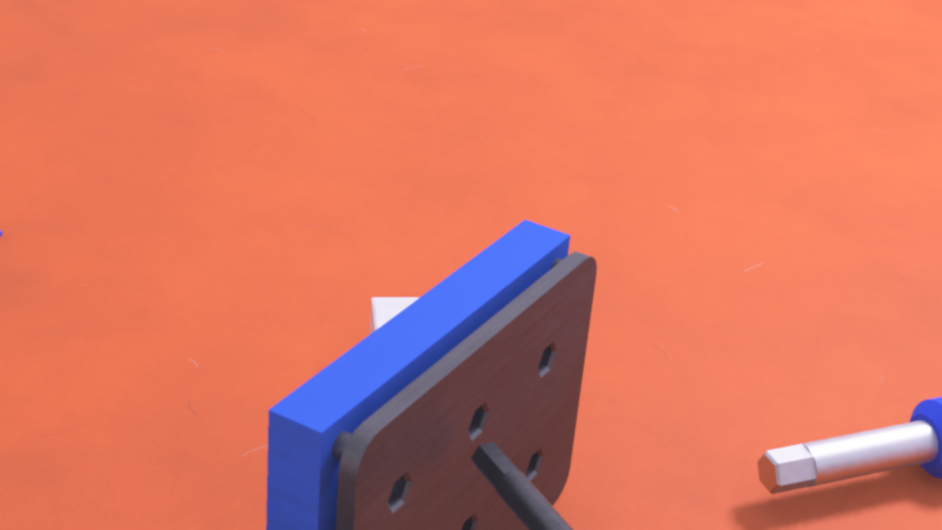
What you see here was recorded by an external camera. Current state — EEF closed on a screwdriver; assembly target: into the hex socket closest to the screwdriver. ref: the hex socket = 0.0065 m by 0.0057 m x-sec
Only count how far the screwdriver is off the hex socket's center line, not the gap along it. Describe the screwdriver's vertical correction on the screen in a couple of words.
Move it up
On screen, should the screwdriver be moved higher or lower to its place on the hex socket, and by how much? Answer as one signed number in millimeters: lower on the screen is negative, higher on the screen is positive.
+5 mm
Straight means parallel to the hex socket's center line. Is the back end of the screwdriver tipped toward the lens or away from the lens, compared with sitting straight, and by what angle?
Toward the lens, 24.3°
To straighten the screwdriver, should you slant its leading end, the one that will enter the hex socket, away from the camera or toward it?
toward
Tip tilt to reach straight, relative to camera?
24.3° toward the camera.
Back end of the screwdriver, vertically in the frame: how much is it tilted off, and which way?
18.3°, down
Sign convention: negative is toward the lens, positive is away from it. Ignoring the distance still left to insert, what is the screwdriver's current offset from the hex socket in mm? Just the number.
-4
